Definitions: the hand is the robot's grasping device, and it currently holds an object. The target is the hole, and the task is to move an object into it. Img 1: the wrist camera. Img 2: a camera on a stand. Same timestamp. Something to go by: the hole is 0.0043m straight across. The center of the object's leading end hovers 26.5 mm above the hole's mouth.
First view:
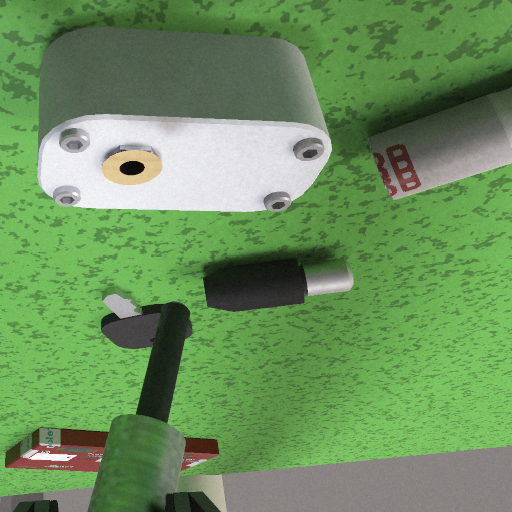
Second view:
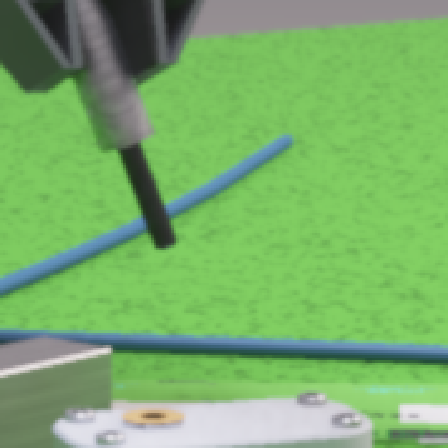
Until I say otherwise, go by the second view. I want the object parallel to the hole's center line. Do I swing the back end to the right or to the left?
right
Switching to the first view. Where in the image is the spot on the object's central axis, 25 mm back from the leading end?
(134, 494)
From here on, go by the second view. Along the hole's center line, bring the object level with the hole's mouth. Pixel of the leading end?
(167, 408)
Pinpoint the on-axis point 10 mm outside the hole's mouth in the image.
(153, 355)
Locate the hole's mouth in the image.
(153, 416)
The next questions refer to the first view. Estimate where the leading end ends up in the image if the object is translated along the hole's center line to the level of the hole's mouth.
(159, 153)
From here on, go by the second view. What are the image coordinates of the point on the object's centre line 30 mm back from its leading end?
(100, 71)
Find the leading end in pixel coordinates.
(167, 247)
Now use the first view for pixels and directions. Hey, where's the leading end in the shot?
(177, 306)
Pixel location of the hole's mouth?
(132, 168)
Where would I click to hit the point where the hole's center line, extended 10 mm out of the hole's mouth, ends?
(136, 220)
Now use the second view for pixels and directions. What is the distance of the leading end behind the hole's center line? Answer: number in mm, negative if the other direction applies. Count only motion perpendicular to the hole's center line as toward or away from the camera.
5.4
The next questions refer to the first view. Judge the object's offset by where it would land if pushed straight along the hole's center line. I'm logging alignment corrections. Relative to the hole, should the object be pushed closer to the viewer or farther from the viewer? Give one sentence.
It should be pushed farther from the viewer.
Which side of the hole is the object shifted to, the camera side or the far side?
The camera side, 3.5 mm.
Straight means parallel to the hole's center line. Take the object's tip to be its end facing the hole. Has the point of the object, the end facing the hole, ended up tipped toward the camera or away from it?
Away from it
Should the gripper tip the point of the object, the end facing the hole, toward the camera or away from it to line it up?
Toward the camera
